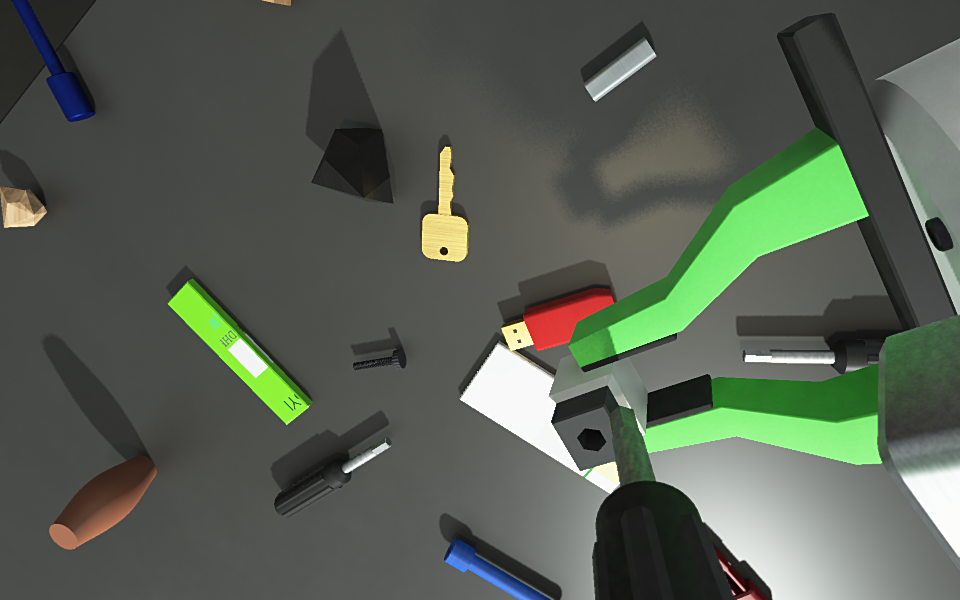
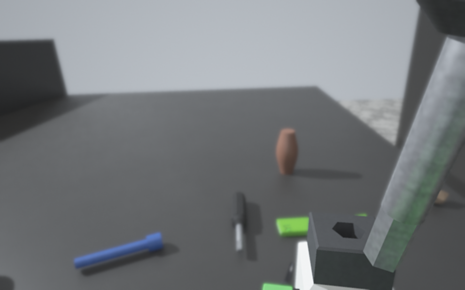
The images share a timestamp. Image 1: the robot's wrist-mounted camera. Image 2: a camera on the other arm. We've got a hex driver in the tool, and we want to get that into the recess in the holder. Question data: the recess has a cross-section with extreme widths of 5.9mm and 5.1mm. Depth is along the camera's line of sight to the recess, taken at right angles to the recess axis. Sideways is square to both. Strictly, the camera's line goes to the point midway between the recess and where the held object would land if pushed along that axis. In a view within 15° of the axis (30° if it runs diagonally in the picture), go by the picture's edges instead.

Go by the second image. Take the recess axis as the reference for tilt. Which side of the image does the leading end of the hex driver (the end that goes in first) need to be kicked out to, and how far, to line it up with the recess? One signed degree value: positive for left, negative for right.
-8°
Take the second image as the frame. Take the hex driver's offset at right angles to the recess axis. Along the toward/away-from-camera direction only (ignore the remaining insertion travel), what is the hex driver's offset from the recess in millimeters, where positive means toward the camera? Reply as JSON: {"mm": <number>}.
{"mm": 6.8}
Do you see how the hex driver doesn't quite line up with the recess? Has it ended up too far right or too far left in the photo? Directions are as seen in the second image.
It's ended up too far right.
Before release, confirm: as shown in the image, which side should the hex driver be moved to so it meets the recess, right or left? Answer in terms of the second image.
Left
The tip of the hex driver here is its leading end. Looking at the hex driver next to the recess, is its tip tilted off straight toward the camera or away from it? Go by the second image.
Its tip is tilted off away from the camera.
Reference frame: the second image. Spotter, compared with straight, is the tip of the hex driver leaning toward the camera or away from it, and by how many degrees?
Away from the camera, 10°
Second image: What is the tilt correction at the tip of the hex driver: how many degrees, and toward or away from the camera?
10° toward the camera
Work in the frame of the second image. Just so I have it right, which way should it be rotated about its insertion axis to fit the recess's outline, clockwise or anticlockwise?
Anticlockwise
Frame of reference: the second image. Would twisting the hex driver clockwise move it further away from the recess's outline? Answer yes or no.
Yes
